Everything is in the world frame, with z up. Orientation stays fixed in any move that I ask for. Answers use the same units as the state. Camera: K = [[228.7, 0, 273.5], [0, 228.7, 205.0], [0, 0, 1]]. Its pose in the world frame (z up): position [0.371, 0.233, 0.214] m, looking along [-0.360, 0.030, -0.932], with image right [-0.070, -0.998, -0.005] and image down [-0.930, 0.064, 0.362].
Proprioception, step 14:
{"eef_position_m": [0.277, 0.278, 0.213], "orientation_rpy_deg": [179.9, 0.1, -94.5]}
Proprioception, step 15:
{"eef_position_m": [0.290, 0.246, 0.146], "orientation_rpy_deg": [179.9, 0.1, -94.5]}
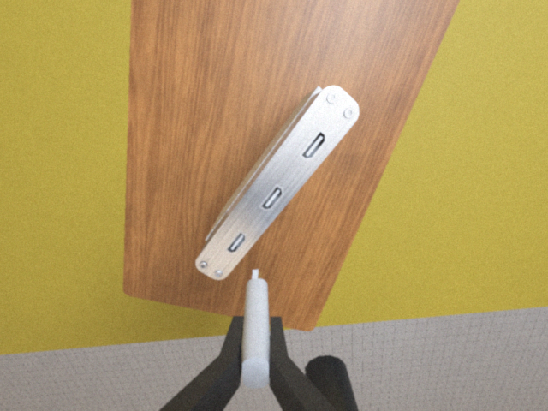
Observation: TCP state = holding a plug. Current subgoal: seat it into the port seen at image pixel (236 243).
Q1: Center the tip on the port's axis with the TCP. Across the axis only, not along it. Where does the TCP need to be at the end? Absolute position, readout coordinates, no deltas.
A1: [0.301, 0.258, 0.146]
